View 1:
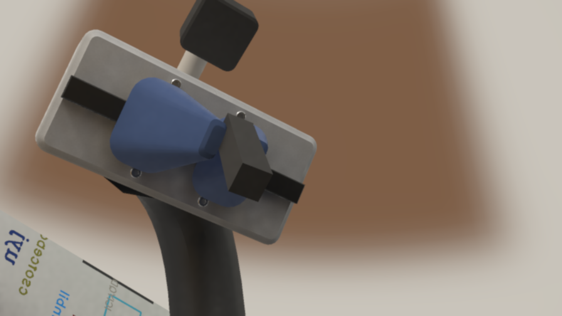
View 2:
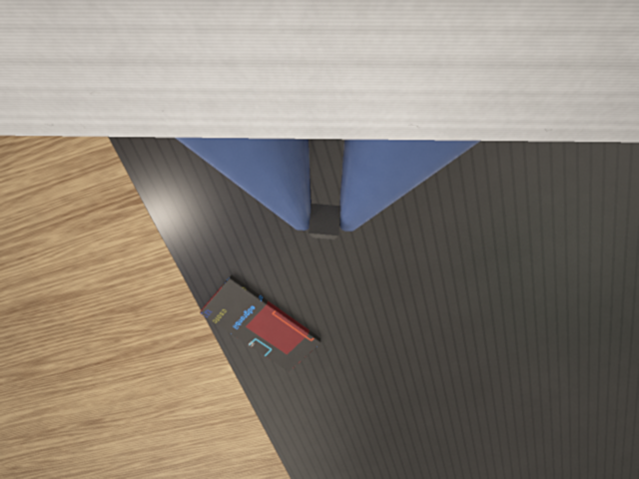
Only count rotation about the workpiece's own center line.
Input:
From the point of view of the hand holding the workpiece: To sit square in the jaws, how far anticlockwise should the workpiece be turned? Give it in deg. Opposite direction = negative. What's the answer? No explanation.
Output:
4.0
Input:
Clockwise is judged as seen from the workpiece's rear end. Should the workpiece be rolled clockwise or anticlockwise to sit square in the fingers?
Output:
anticlockwise
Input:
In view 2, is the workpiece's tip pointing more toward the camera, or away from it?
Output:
away
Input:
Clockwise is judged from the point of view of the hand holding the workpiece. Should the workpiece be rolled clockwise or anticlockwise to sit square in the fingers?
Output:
anticlockwise
